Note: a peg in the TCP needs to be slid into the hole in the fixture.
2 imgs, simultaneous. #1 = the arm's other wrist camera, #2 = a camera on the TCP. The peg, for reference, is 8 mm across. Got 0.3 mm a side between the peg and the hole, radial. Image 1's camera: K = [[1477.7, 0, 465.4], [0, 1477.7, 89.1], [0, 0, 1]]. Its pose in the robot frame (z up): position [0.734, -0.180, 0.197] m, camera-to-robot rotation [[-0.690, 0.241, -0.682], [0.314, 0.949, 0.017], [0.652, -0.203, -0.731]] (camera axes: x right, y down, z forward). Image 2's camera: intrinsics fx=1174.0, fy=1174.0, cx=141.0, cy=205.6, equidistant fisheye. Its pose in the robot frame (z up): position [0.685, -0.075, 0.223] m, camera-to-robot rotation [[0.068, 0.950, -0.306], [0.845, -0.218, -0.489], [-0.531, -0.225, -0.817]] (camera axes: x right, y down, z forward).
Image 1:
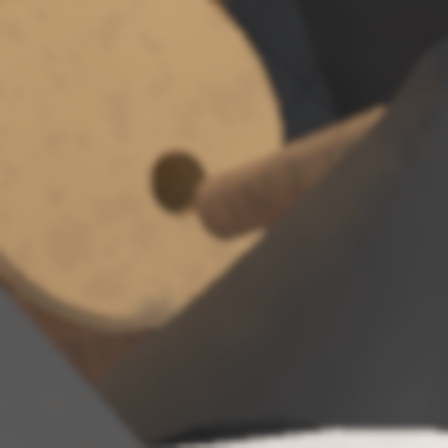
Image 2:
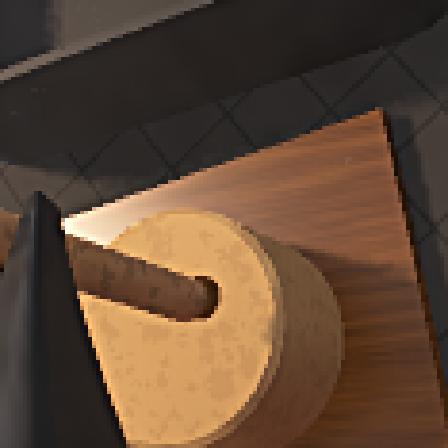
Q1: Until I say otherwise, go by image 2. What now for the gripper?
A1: Swing the peg's rear end 3.0° toward the viewer, pivoting on its tip. Shift the peg 1 mm toward the top of the picture and 5 mm away from the viewer. Then slide it straight in.
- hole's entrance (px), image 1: (179, 183)
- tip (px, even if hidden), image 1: (222, 208)
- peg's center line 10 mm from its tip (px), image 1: (269, 191)
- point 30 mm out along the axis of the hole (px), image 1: (316, 141)
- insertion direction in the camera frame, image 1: [-0.65, 0.20, 0.73]
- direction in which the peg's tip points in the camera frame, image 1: [-0.66, 0.25, 0.71]
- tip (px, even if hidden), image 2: (187, 300)
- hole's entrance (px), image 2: (200, 297)
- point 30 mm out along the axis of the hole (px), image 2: (112, 268)
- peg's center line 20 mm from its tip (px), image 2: (121, 278)
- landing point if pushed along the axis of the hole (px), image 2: (222, 311)
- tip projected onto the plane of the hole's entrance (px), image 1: (168, 223)
